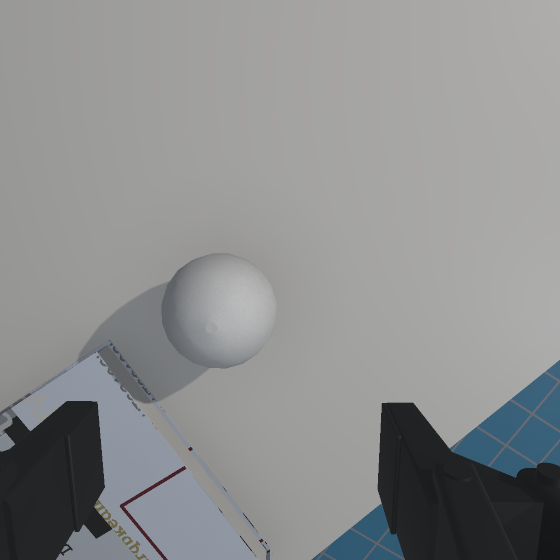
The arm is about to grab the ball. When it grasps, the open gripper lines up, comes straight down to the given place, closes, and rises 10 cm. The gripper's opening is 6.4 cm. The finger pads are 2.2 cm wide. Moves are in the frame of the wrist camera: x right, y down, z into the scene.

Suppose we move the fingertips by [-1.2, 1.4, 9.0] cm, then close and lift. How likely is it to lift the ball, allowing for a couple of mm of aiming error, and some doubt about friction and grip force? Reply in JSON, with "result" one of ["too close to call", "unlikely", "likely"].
{"result": "unlikely"}

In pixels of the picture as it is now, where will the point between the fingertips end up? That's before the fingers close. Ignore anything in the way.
[230, 404]
